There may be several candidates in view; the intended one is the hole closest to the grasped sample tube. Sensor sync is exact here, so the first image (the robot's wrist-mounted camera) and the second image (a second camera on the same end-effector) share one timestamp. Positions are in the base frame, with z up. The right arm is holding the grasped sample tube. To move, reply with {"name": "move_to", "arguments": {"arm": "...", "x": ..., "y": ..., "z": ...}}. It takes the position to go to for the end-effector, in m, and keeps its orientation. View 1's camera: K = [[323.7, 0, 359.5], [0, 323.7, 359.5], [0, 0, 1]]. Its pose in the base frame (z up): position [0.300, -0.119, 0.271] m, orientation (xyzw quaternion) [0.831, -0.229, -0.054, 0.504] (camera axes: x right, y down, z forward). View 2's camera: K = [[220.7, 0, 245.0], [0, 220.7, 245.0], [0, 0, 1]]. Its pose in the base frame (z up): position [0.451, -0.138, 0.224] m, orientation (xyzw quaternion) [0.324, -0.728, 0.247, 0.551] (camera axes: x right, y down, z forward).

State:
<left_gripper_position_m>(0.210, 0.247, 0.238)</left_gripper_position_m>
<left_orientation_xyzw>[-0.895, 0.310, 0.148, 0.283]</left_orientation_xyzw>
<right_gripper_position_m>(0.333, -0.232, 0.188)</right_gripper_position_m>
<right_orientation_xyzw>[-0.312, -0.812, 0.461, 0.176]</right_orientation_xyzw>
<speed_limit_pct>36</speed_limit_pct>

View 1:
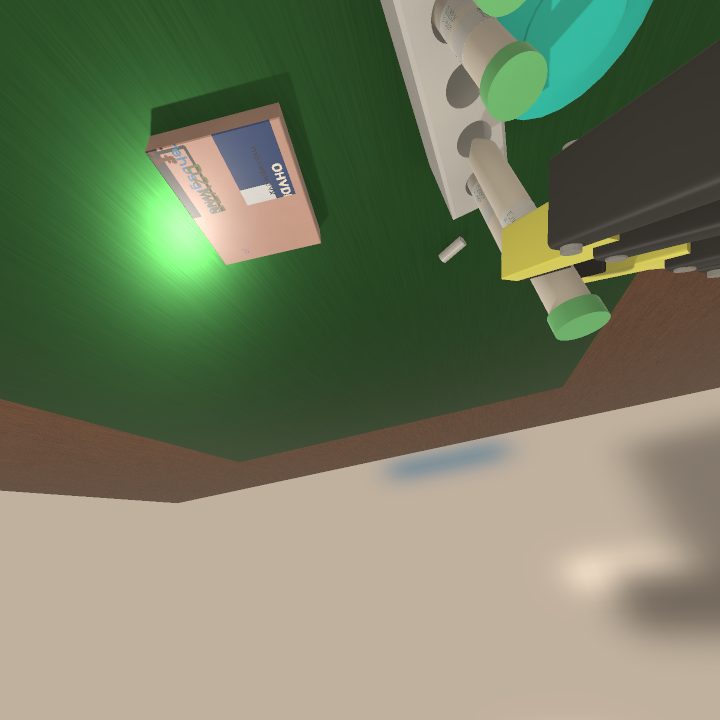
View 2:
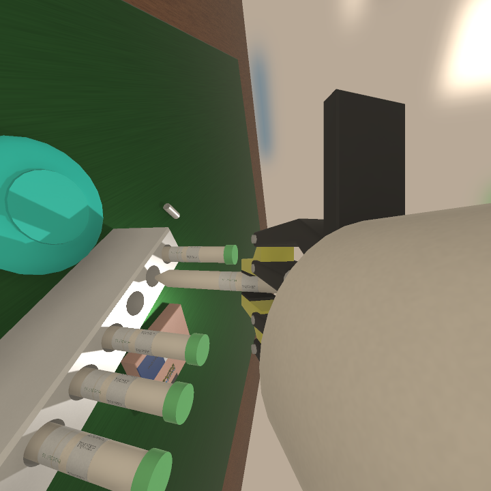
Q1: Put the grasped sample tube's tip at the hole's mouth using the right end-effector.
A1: {"name": "move_to", "arguments": {"arm": "right", "x": 0.333, "y": -0.233, "z": 0.185}}
